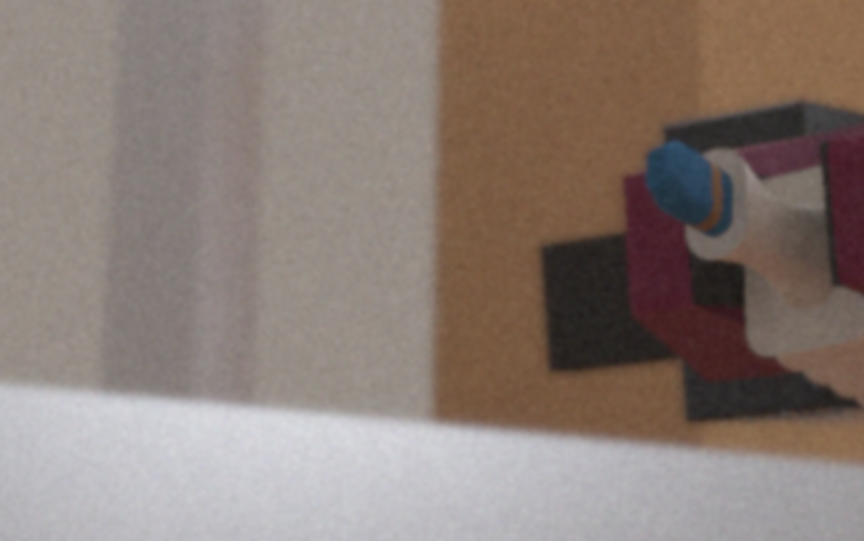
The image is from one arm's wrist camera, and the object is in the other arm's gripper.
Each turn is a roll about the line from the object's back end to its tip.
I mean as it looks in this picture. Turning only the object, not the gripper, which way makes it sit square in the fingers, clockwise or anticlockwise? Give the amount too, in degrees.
Clockwise, 4°
